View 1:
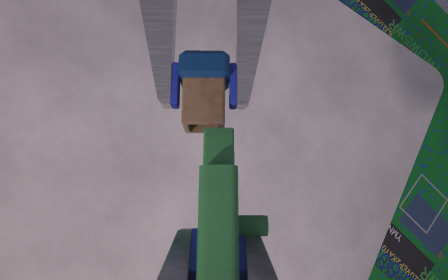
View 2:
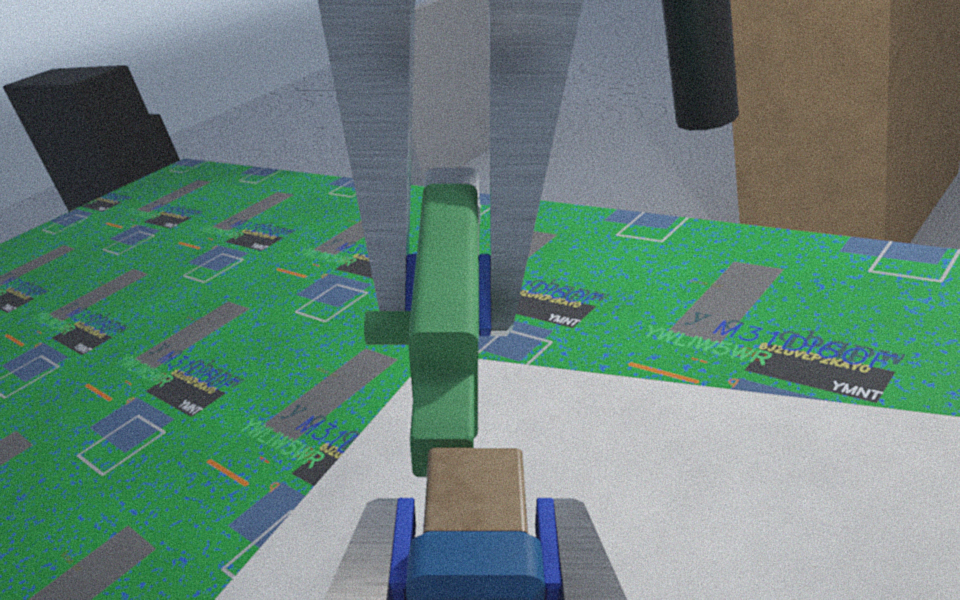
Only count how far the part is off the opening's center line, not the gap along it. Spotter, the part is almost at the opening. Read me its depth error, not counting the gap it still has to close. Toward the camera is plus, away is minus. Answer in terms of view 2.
+2.1 mm

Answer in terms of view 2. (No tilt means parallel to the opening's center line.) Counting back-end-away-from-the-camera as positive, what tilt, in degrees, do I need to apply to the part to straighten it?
6 degrees

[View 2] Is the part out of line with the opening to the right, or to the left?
left

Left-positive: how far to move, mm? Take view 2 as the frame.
-4.9 mm
